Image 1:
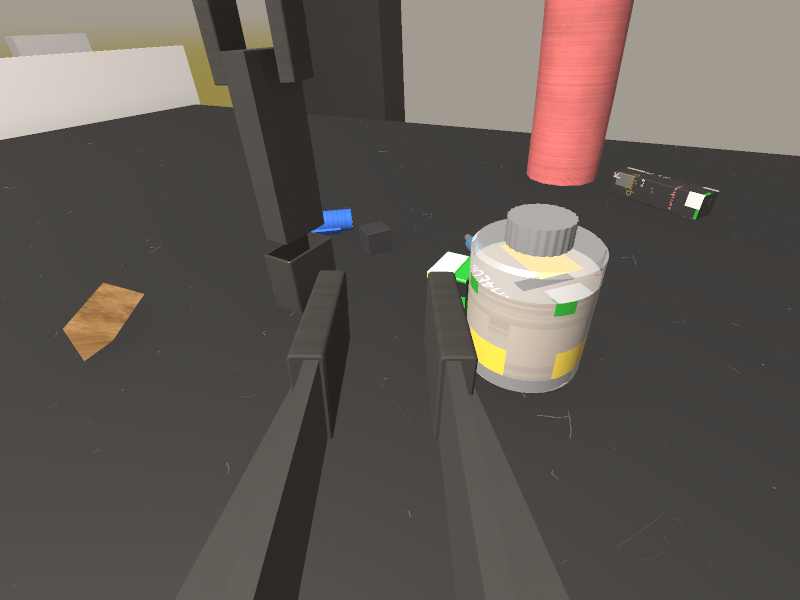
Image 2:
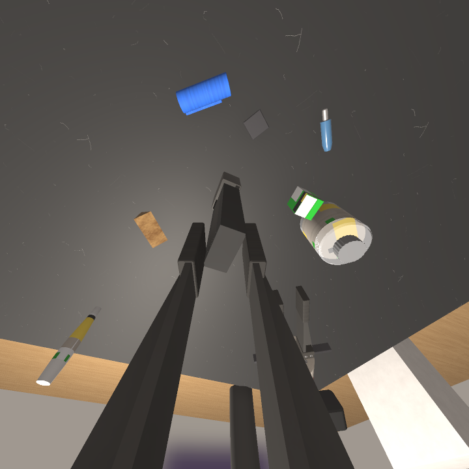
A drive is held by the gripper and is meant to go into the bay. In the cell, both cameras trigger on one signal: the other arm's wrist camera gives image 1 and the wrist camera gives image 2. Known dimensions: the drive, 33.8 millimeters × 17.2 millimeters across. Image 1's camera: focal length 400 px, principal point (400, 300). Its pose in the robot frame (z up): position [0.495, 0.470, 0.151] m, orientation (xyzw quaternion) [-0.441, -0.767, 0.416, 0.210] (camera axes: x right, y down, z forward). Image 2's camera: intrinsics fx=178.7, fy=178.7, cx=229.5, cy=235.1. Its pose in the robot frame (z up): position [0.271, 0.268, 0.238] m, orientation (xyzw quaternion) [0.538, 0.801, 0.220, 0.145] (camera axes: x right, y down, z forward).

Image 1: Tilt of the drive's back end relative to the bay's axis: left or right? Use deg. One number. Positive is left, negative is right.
0

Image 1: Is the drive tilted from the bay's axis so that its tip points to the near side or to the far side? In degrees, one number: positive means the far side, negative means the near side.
0

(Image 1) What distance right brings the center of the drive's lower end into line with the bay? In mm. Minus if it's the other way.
-0.4

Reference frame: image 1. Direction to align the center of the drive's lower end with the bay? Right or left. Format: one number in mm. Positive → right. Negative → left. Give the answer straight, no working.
-0.4

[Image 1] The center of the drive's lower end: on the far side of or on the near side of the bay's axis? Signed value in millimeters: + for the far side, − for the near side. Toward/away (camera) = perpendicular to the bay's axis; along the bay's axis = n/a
0.8

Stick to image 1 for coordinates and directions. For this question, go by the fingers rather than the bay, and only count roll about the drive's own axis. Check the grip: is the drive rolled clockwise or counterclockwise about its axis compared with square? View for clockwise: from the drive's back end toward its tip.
clockwise

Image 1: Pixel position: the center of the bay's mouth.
(298, 245)

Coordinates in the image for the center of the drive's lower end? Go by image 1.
(296, 231)

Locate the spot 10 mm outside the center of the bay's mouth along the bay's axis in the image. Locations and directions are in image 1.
(295, 231)

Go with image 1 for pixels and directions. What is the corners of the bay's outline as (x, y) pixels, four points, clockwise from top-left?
(266, 254), (306, 231), (329, 237), (289, 261)

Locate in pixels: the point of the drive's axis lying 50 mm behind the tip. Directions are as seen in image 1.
(279, 149)

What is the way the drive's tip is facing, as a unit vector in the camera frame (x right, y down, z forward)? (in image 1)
[0.04, 0.82, 0.56]

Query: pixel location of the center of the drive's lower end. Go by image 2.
(225, 200)

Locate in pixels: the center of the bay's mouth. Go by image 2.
(225, 198)

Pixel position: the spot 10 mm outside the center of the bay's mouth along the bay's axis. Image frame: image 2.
(225, 200)

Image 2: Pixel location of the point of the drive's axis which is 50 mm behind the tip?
(224, 219)

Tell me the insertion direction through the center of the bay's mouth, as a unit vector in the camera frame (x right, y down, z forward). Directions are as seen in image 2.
[0.00, -0.51, 0.86]

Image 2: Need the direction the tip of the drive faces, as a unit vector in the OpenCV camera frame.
[-0.01, -0.51, 0.86]

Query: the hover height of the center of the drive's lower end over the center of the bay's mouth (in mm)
9.3 mm

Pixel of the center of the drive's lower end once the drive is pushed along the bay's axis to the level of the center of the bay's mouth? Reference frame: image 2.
(225, 197)

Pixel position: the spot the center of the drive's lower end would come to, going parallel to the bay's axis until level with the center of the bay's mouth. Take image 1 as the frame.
(299, 244)
